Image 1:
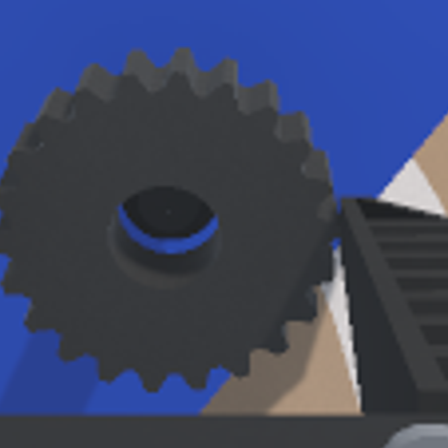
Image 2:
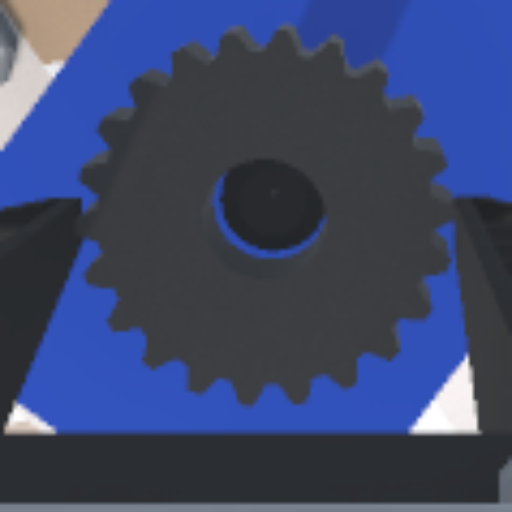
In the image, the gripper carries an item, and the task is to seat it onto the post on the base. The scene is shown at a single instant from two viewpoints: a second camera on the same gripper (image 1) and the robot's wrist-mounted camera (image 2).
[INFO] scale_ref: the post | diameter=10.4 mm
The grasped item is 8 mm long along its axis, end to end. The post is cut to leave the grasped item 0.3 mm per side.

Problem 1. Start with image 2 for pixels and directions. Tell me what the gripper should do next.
It's lined up and straight, so push it straight on.
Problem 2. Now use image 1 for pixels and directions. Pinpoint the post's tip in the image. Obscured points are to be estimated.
(168, 203)
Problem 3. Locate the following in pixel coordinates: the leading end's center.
(170, 204)
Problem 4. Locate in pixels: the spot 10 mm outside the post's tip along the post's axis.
(161, 246)
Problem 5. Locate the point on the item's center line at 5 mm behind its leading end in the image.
(166, 225)
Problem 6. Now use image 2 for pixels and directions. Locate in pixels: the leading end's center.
(270, 202)
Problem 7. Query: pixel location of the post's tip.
(272, 202)
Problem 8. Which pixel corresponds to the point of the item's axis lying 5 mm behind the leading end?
(266, 213)
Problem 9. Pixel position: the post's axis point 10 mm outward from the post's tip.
(264, 225)
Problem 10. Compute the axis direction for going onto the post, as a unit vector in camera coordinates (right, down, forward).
[0.01, -0.06, 1.00]
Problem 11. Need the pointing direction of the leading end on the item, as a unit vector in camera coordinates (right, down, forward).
[0.02, -0.06, 1.00]
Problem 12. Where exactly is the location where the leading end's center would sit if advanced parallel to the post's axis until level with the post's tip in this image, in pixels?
(271, 201)
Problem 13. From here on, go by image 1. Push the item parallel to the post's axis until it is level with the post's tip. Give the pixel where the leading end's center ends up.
(170, 203)
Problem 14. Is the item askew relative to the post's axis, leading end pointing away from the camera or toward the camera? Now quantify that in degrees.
0°
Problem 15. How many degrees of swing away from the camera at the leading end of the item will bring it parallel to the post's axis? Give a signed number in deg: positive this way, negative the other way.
0
